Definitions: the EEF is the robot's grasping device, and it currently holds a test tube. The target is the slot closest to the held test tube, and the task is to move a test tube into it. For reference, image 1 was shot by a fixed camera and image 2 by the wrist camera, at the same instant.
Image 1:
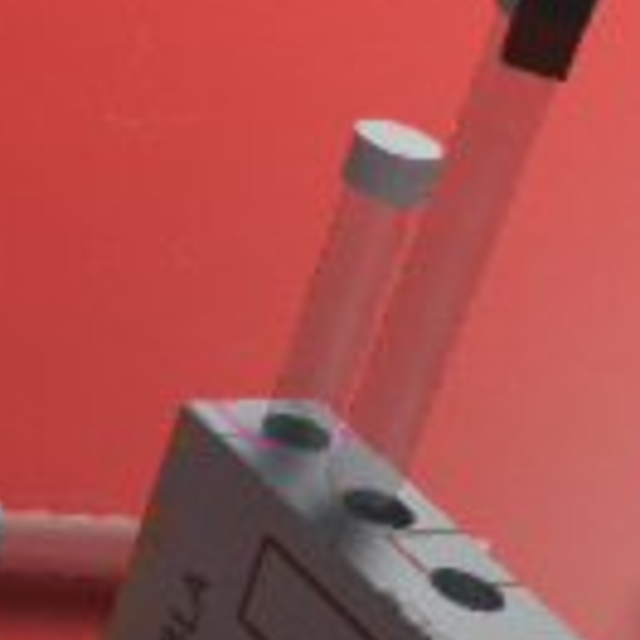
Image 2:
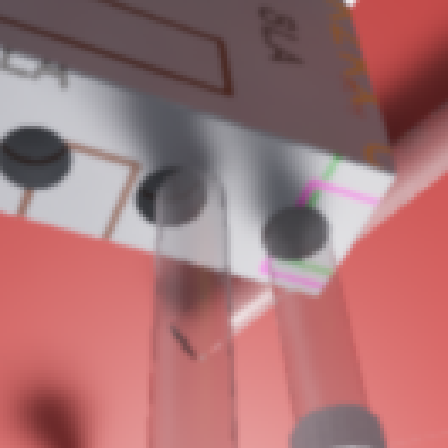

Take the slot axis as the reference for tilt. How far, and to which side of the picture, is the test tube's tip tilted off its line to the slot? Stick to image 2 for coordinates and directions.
4° to the right

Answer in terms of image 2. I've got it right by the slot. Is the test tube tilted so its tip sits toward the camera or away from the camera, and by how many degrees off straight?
Tip away from the camera, 9°

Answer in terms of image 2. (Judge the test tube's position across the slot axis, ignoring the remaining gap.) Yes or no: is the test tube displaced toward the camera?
Yes

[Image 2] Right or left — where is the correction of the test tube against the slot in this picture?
Left

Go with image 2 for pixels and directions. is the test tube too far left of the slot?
no

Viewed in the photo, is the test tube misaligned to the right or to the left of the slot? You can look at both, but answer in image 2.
Right
